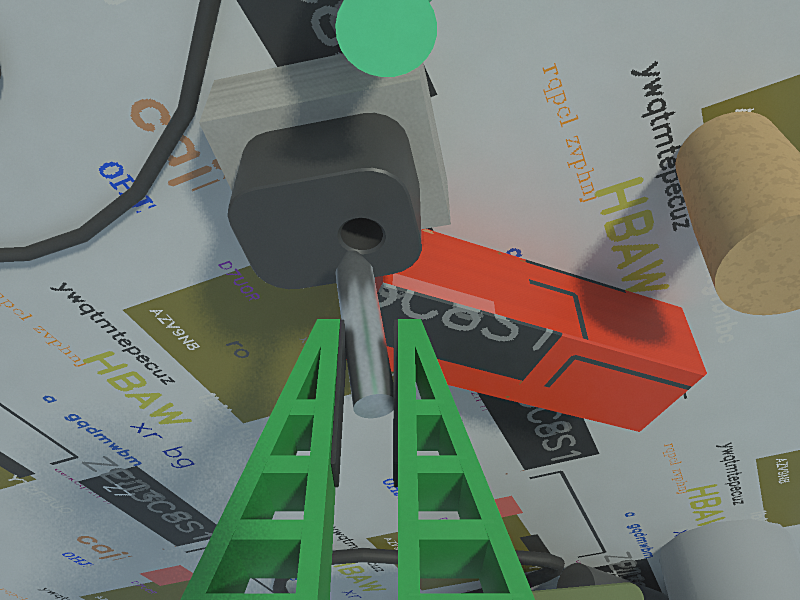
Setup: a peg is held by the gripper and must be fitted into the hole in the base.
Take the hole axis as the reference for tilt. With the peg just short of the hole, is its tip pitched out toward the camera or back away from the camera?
Out toward the camera

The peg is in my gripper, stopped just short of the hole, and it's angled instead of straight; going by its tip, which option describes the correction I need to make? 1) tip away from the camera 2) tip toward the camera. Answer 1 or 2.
1

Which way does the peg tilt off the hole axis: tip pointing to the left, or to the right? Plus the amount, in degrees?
left, 9.1°

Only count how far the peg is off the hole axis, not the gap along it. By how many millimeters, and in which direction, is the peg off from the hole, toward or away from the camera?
1.5 mm toward the camera

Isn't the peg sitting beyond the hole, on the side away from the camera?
No
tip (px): [351, 256]
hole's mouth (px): [361, 236]
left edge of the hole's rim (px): [340, 235]
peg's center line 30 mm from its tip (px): [370, 375]
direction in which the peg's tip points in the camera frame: [-0.15, -0.75, 0.65]
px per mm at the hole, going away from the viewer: 3.5
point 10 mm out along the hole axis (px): [359, 268]
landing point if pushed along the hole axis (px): [353, 230]
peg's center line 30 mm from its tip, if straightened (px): [344, 371]
